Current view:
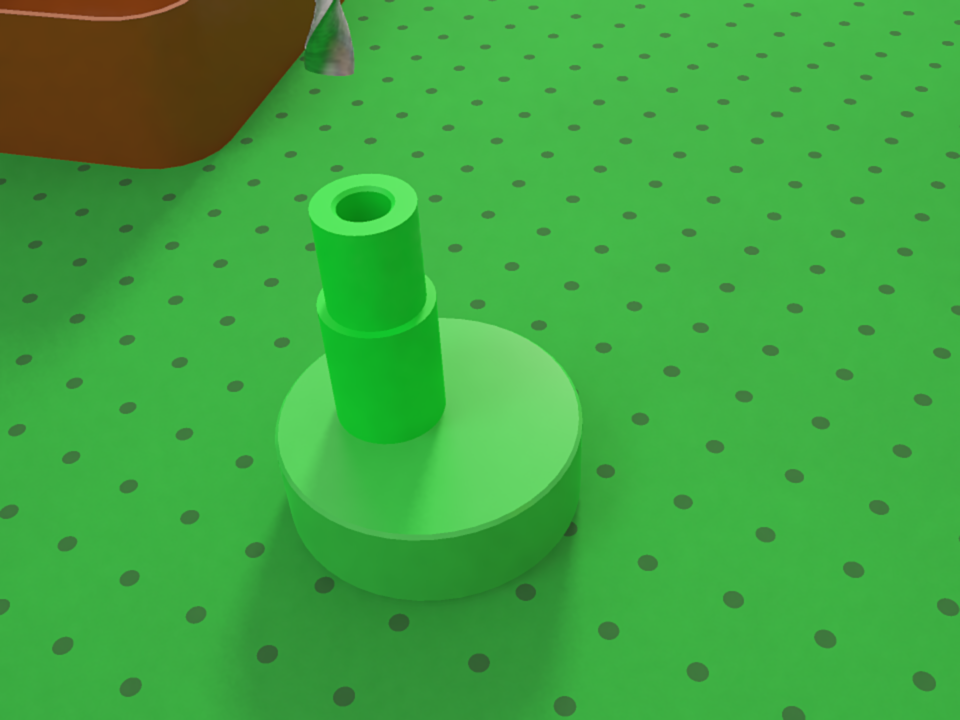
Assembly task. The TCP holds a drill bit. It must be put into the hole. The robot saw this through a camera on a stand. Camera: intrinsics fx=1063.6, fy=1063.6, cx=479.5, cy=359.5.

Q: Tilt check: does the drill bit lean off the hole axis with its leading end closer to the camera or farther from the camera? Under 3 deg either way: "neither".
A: neither
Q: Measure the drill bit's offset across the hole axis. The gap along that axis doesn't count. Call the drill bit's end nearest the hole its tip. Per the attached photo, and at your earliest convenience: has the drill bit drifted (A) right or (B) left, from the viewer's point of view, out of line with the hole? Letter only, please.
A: B
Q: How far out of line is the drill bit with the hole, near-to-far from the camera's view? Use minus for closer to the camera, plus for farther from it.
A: +5.4 mm
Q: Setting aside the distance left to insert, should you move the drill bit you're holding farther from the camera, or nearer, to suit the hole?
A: Nearer
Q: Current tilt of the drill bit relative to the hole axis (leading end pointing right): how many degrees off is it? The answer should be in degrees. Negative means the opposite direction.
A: -6.6
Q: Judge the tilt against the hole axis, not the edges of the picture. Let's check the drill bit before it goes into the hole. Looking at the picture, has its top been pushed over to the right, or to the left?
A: Right
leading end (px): (329, 70)
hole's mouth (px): (363, 203)
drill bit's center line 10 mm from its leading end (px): (327, 17)
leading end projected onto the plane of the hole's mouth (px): (347, 190)
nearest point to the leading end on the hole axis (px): (345, 82)
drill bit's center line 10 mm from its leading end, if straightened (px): (321, 18)
